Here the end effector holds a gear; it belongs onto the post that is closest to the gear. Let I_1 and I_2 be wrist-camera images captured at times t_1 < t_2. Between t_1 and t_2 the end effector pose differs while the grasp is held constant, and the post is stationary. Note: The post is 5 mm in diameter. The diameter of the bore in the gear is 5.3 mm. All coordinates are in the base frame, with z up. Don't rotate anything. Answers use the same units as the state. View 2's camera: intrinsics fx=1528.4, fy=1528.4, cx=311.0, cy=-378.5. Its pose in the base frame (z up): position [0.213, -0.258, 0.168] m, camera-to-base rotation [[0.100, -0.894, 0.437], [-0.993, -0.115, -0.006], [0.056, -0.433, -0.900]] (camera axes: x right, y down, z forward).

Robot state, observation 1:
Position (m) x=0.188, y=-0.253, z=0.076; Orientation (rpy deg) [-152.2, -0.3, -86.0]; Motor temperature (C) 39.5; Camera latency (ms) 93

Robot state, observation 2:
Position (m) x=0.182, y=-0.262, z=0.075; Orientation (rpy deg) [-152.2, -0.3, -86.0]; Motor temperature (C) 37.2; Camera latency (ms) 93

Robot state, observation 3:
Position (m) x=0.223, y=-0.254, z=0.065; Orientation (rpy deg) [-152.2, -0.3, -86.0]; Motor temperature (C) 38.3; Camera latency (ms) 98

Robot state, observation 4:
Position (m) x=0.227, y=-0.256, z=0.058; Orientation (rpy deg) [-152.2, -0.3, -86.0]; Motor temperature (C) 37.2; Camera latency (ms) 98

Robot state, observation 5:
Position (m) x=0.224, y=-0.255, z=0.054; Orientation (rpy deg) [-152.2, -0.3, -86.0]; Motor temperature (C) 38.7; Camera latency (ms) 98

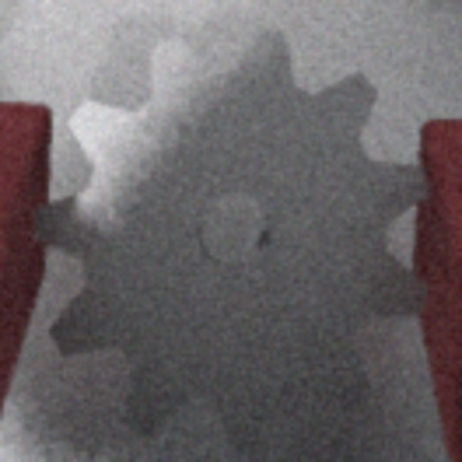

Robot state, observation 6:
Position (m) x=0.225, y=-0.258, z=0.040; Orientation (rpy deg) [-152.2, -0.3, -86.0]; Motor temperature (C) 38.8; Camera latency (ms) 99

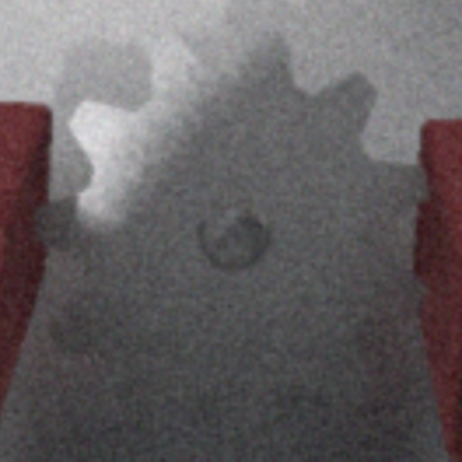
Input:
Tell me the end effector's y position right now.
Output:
-0.258 m
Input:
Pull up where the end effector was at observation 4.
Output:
x=0.227, y=-0.256, z=0.058
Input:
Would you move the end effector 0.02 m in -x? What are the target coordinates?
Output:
x=0.205, y=-0.258, z=0.040
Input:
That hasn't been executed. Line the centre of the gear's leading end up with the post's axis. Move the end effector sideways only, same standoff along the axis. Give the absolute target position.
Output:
x=0.225, y=-0.259, z=0.040
